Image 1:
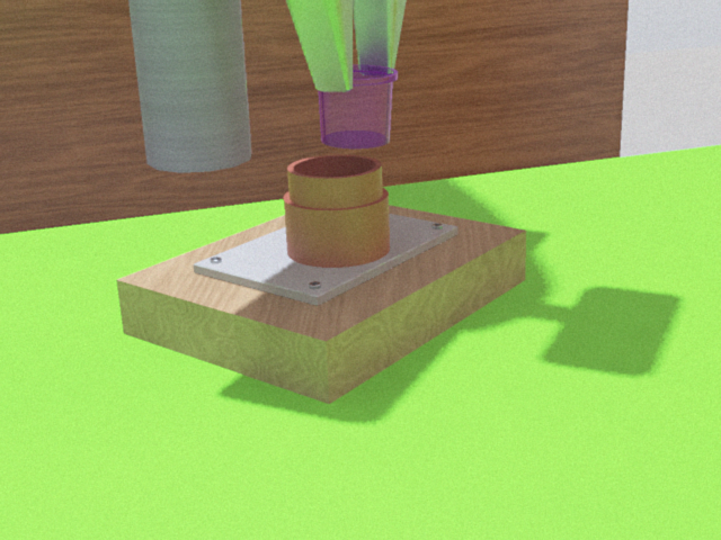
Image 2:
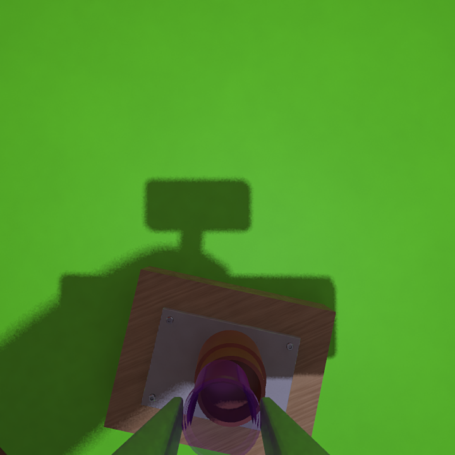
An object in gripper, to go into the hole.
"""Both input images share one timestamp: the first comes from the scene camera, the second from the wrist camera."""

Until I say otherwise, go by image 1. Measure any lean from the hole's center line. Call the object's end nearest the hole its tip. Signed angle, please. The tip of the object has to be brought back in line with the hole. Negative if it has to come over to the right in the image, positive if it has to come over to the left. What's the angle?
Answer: -2°
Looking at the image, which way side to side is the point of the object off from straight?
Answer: Left
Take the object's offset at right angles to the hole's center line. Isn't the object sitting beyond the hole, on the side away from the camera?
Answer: Yes
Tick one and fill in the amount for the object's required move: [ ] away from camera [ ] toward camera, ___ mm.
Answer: Toward camera, 0.8 mm
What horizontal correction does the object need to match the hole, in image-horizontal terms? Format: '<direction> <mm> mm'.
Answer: left 7.4 mm
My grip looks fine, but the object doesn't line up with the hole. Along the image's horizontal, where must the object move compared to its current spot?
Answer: To the left of it.
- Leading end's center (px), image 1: (355, 140)
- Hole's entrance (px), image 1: (334, 166)
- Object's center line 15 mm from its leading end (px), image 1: (355, 96)
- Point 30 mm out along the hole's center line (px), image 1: (330, 77)
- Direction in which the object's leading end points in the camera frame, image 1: [0.00, 0.93, 0.36]
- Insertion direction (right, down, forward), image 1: [0.03, 0.94, 0.35]
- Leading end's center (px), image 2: (222, 387)
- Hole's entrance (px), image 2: (230, 391)
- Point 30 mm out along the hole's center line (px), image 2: (233, 438)
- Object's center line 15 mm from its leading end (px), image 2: (221, 406)
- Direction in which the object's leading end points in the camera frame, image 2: [-0.01, 0.09, 1.00]
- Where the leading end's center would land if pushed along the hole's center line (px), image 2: (222, 377)
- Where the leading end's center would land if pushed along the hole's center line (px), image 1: (356, 164)
